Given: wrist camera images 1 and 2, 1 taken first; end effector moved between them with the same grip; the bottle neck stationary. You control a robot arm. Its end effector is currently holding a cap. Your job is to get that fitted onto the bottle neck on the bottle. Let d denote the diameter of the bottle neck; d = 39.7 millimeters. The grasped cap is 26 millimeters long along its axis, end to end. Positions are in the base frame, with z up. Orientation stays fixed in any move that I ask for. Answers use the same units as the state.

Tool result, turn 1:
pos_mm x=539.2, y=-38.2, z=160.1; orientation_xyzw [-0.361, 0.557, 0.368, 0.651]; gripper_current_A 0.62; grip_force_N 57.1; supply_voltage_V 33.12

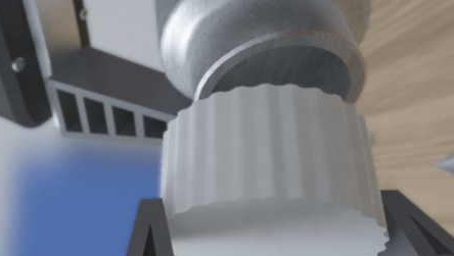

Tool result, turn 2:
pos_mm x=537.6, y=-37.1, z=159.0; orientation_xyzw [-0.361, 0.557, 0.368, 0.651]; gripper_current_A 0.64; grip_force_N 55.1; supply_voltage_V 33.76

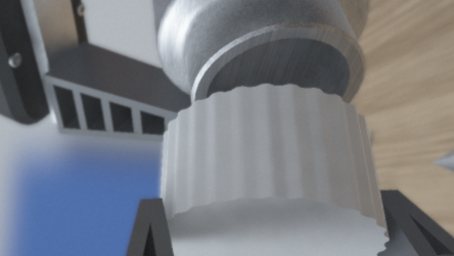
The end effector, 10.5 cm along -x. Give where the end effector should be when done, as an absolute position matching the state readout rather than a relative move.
x=432.6, y=-37.1, z=159.0
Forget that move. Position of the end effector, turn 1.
x=539.2, y=-38.2, z=160.1
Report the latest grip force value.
55.1 N
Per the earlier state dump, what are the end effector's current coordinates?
x=537.6, y=-37.1, z=159.0
